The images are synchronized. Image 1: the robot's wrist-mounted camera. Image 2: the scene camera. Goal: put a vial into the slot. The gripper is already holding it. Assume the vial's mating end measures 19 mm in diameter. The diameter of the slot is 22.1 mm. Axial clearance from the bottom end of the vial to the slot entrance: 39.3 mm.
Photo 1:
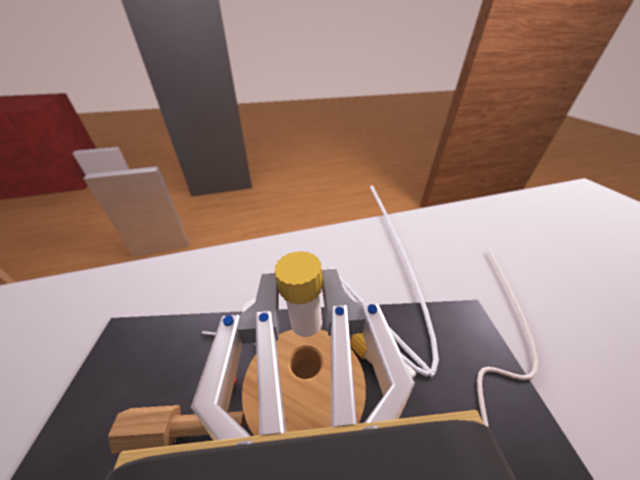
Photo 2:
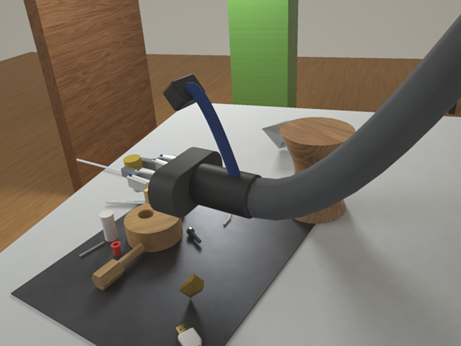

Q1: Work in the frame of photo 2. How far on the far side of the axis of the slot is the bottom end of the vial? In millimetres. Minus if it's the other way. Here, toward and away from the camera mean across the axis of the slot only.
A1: 5.2
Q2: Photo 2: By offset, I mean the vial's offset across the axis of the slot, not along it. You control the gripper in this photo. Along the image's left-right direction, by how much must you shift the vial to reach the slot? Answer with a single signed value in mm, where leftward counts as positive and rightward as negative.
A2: -2.5 mm
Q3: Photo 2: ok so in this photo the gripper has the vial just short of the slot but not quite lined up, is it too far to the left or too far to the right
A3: too far to the left
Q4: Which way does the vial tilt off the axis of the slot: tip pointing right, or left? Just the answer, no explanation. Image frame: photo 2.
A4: Right
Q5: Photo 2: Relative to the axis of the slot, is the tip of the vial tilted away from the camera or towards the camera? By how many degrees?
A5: Away, 1 degree
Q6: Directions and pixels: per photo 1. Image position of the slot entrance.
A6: (305, 362)
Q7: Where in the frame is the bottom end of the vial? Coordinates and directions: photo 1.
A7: (306, 323)
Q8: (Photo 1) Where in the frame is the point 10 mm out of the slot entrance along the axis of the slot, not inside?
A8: (305, 355)
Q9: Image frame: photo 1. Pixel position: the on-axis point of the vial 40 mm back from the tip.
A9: (299, 280)
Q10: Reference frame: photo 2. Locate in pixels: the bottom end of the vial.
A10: (139, 189)
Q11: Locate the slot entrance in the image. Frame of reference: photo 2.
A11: (146, 213)
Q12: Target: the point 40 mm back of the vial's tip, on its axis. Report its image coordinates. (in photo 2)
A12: (133, 164)
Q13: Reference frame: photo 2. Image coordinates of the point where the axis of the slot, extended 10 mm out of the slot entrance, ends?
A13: (145, 208)
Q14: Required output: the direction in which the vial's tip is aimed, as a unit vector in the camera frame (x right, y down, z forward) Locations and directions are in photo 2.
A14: [0.11, 0.86, 0.50]
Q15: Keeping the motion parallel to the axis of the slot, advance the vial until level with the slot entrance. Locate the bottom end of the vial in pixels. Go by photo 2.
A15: (144, 212)
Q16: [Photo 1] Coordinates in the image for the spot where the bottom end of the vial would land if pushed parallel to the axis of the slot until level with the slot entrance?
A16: (307, 354)
